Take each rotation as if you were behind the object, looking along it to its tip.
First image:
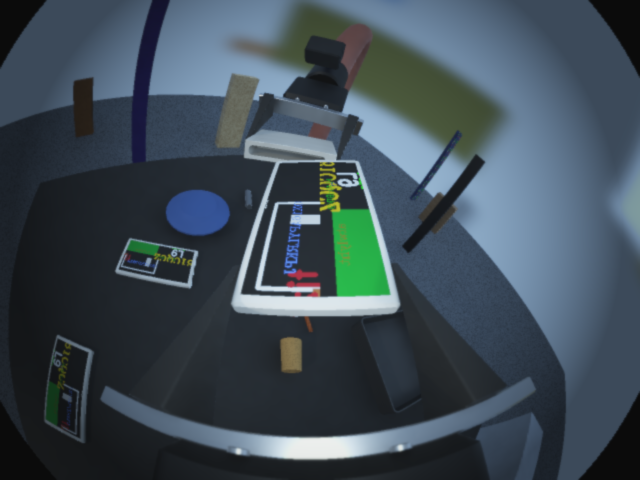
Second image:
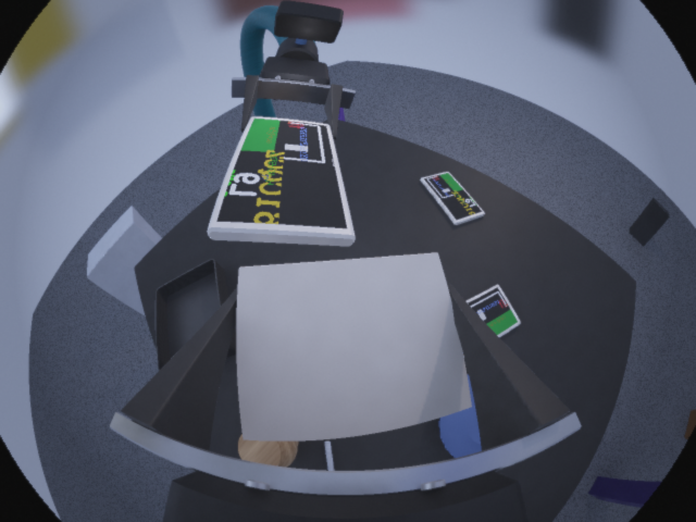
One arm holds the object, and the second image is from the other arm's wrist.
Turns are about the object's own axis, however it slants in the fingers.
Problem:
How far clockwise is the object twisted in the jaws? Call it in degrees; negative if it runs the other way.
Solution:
0
